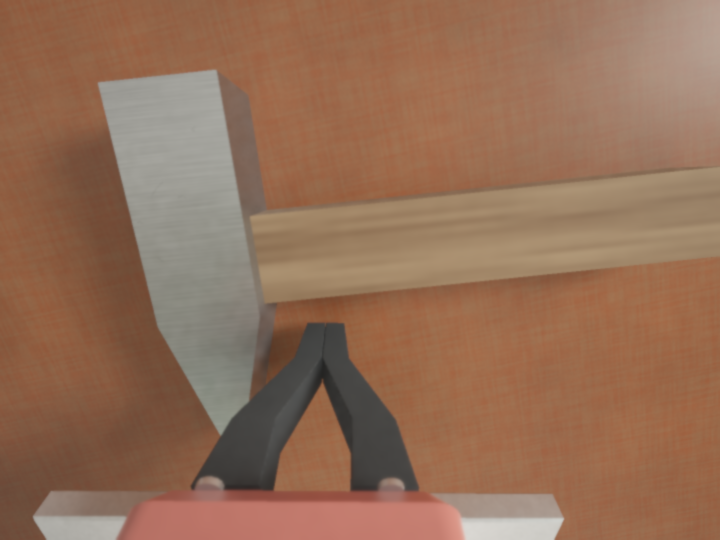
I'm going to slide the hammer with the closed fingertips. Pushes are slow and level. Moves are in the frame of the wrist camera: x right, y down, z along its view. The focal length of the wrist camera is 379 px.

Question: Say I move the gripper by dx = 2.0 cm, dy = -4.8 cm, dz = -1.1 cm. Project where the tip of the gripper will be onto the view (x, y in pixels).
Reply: [381, 196]

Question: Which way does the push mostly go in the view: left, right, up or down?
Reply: up

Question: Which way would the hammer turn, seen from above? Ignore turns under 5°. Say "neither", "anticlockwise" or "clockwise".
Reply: anticlockwise
